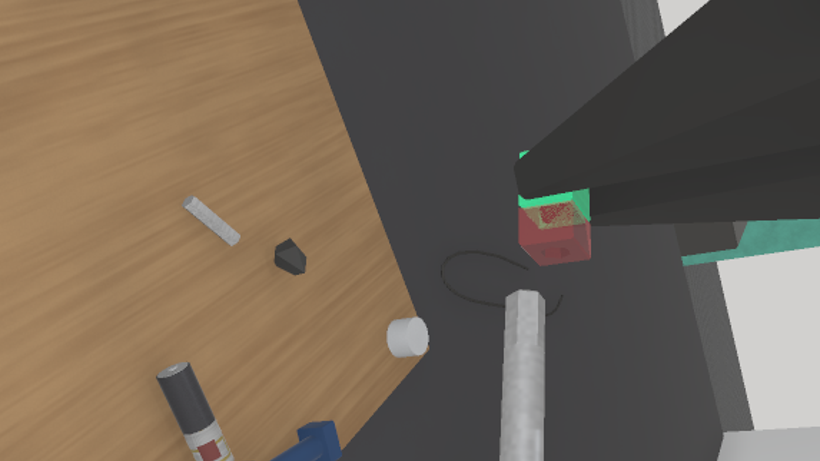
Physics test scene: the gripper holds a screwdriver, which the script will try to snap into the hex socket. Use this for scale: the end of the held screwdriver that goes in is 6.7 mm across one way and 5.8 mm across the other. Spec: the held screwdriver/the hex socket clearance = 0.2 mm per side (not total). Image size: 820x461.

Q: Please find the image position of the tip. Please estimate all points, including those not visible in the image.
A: [525, 296]

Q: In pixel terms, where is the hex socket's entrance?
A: [555, 252]

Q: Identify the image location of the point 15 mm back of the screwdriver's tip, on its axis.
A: [523, 380]

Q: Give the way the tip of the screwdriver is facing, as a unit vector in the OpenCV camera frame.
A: [0.00, -0.86, 0.52]

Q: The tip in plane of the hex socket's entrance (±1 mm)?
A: no

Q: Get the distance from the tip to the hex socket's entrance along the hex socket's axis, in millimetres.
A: 24.2

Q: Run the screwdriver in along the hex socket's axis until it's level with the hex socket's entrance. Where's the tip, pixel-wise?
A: [526, 170]

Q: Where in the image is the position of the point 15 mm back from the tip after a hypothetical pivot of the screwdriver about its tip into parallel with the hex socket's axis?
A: [525, 384]

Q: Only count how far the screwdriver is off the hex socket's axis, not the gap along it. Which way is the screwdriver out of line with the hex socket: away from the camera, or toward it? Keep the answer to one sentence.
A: It is out of line toward the camera.

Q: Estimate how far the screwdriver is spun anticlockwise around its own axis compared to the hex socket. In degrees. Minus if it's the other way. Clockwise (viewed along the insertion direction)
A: 0

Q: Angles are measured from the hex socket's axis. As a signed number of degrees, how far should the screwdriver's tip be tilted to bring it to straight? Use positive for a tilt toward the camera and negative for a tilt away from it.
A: +7°

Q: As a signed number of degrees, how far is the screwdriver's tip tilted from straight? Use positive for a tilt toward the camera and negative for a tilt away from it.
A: -7°

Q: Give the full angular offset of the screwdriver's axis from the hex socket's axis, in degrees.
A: 7
